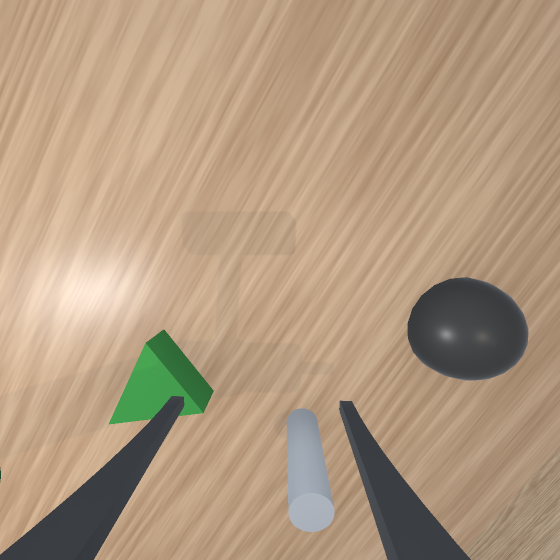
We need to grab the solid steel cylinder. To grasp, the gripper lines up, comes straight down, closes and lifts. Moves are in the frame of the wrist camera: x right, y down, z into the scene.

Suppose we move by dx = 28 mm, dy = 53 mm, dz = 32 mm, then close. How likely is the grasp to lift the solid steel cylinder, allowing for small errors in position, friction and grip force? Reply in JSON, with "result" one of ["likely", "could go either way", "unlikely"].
{"result": "could go either way"}

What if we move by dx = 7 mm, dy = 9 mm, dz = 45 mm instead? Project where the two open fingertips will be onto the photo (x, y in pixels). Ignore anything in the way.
(217, 383) and (334, 386)

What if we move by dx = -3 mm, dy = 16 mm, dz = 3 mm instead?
(180, 425) and (332, 429)
